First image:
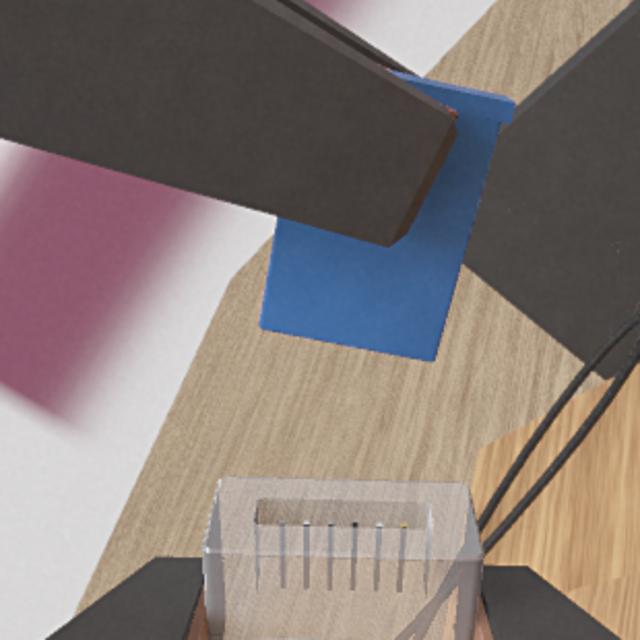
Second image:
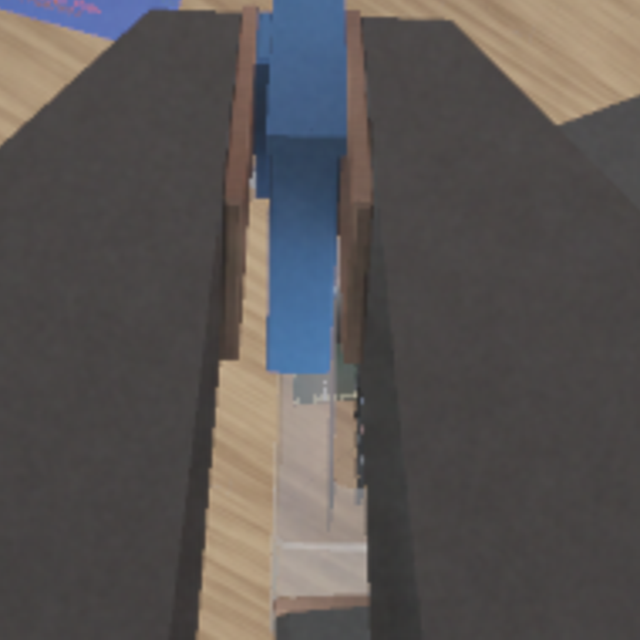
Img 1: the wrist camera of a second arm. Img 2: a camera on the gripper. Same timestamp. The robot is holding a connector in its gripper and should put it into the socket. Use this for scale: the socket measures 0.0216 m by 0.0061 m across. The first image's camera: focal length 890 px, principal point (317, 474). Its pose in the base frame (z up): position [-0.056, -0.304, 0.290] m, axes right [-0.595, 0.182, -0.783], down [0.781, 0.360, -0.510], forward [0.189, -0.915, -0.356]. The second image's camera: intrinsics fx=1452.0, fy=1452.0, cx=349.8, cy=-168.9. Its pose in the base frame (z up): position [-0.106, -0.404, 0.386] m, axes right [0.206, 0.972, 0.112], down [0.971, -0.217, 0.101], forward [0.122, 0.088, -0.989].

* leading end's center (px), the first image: (347, 338)
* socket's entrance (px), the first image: (343, 513)
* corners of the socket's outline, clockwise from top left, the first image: (257, 497), (429, 502), (433, 529), (253, 524)
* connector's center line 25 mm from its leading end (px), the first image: (396, 117)
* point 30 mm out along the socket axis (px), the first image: (350, 274)
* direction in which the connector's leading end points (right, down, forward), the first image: [-0.19, 0.85, 0.49]
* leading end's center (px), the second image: (300, 276)
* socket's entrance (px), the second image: (364, 379)
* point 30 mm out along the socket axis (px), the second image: (387, 217)
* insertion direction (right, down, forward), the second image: [-0.06, 0.73, 0.69]
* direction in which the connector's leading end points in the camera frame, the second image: [-0.04, 0.84, 0.55]
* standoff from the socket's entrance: 19.9 mm
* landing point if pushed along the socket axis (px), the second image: (293, 378)
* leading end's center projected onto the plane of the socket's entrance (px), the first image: (342, 483)
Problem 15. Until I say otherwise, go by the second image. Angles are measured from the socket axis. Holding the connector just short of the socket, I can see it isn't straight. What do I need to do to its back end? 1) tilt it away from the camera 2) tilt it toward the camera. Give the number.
2
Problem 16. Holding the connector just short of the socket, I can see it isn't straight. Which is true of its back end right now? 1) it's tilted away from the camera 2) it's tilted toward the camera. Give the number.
1
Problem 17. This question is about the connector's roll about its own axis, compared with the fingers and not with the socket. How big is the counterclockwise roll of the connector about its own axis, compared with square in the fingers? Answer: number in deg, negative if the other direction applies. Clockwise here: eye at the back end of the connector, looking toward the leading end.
0
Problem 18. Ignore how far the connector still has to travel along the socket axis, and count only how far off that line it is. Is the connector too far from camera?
No
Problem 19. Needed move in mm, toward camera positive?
-0.8 mm
